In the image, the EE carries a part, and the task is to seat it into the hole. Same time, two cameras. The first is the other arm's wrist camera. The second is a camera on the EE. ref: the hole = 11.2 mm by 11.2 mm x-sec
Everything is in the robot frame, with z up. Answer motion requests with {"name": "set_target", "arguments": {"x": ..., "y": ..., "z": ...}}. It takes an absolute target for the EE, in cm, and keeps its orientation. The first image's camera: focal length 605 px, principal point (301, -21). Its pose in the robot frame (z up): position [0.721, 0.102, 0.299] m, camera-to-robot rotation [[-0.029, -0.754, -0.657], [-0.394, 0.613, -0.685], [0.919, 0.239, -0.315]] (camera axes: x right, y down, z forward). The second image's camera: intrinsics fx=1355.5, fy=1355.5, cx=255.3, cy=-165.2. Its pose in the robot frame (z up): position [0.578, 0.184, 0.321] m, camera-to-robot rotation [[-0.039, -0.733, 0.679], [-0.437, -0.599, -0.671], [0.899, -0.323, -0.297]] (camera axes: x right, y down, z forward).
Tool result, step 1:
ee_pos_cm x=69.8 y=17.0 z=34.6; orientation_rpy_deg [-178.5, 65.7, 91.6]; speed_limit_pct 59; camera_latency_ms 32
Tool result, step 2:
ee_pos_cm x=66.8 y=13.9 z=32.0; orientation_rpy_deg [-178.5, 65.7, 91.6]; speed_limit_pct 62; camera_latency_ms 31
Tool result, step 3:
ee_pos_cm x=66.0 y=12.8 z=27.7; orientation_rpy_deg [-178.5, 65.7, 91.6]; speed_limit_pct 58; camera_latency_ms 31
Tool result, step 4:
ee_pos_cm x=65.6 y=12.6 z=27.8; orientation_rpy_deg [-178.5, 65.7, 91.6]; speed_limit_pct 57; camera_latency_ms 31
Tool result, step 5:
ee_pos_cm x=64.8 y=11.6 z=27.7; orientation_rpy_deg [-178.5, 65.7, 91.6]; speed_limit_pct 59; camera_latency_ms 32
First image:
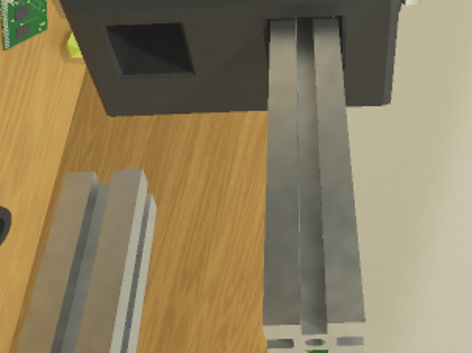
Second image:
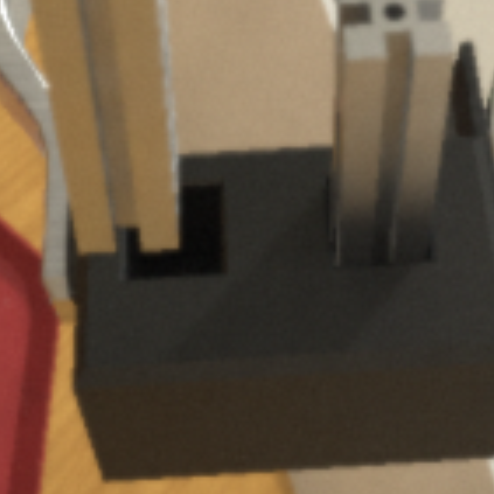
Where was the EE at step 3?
x=66.0 y=12.8 z=27.7

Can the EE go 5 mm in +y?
{"name": "set_target", "arguments": {"x": 64.8, "y": 12.1, "z": 27.7}}

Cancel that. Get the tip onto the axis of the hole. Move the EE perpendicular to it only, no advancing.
{"name": "set_target", "arguments": {"x": 65.5, "y": 11.5, "z": 28.0}}

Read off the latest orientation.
[-178.5, 65.7, 91.6]
